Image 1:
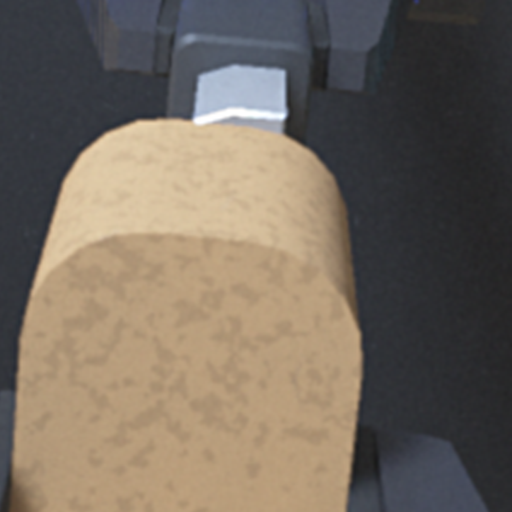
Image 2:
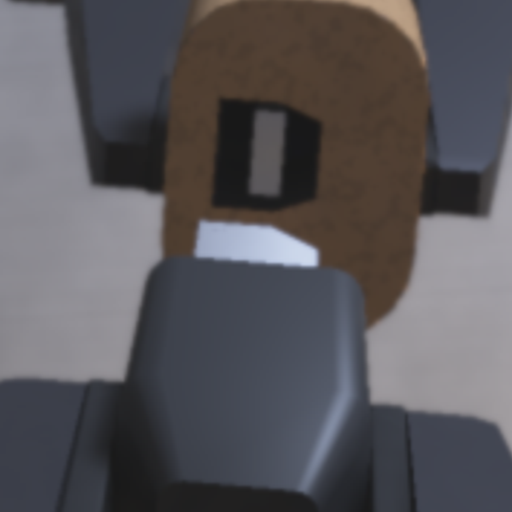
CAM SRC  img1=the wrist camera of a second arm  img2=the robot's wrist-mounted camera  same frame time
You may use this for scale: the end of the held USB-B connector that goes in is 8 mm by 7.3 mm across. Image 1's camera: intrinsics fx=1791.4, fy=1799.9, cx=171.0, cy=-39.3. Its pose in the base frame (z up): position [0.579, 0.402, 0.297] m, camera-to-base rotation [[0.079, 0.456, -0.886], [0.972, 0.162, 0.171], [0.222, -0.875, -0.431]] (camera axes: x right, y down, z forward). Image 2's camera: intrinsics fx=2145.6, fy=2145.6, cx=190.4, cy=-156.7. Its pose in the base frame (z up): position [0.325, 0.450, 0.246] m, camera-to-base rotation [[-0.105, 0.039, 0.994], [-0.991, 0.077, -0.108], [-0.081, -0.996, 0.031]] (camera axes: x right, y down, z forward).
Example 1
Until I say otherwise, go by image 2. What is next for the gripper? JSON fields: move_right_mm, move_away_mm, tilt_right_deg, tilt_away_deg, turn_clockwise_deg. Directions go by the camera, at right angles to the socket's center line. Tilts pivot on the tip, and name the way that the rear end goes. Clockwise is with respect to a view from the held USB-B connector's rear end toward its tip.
{"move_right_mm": 0.2, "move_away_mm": -0.1, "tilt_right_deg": 0, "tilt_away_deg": 0, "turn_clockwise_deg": 0}
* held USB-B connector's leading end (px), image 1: (236, 158)
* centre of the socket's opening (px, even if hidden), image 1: (226, 299)
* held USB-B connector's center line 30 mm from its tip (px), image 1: (241, 47)
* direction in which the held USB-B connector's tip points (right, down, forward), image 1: [-0.05, 0.25, -0.97]
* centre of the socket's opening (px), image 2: (267, 156)
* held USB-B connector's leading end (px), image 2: (254, 286)
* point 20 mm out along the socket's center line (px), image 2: (260, 249)
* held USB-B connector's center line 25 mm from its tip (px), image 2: (241, 465)
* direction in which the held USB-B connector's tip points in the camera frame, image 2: [0.06, -0.16, 0.99]
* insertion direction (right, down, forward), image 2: [0.06, -0.16, 0.99]
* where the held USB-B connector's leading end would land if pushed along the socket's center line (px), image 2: (264, 157)
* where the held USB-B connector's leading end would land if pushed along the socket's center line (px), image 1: (229, 301)
